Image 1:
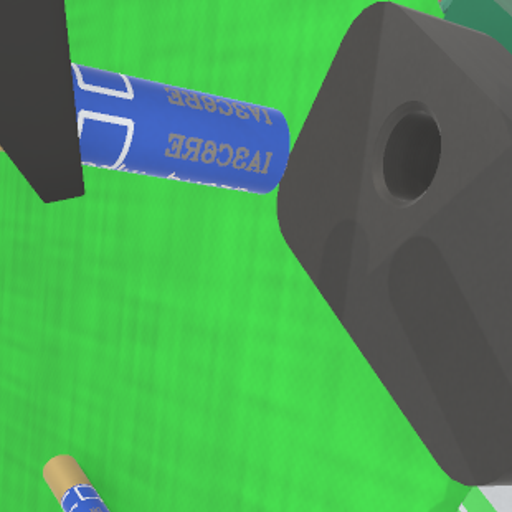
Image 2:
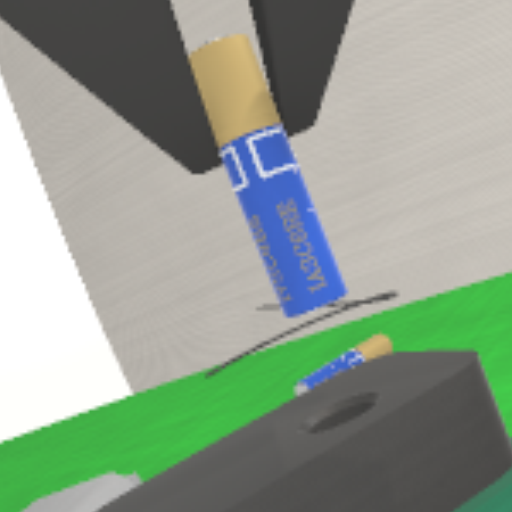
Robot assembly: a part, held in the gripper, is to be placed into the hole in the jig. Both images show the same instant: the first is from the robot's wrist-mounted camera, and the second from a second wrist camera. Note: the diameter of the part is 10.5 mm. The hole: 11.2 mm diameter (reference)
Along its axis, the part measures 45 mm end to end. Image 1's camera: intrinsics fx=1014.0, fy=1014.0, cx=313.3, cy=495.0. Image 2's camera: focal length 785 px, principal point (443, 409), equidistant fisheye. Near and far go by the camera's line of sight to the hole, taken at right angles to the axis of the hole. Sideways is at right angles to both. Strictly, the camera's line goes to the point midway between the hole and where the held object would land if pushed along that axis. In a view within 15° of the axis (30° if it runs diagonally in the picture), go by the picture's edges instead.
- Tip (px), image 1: (269, 152)
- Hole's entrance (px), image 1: (405, 155)
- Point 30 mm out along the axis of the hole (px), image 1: (203, 111)
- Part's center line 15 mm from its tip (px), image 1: (163, 131)
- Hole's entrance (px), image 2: (339, 412)
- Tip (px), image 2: (317, 306)
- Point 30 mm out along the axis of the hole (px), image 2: (259, 224)
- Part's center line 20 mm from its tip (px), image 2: (269, 187)
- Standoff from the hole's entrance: 14.9 mm
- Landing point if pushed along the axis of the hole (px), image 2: (353, 392)
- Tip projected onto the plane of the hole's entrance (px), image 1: (359, 170)

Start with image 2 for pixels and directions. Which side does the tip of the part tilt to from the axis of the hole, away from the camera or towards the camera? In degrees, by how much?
1° towards

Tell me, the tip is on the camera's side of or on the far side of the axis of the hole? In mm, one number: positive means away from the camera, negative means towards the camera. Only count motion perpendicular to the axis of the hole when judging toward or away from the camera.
+8.6

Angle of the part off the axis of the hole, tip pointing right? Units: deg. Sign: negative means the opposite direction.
-1

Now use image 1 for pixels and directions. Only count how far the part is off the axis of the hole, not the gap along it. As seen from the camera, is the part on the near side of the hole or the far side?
far

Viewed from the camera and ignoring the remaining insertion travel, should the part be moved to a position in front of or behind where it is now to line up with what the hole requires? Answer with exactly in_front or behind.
in_front
